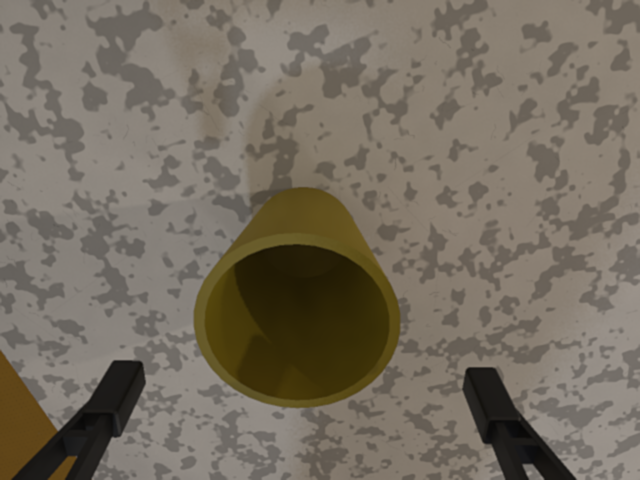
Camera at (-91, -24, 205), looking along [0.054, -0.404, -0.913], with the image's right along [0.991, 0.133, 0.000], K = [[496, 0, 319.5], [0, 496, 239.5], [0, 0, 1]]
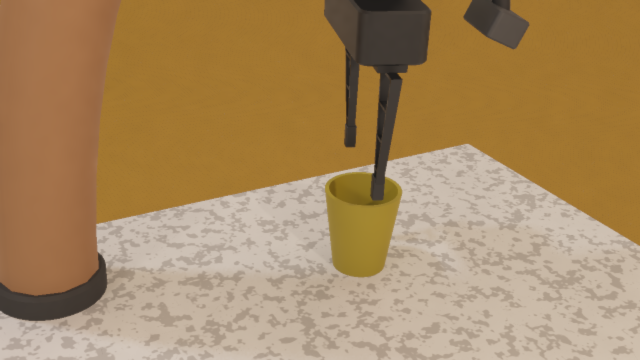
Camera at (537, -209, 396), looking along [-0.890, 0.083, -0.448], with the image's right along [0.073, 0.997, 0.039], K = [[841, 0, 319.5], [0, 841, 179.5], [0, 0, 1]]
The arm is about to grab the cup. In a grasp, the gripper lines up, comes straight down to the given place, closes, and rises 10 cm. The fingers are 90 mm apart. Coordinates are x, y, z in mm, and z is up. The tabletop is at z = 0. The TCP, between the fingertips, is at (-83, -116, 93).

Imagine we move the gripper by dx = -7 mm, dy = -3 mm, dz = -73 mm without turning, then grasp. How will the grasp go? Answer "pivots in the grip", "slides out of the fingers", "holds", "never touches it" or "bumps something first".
holds

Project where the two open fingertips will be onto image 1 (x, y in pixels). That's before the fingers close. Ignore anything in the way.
(184, 263) and (398, 267)
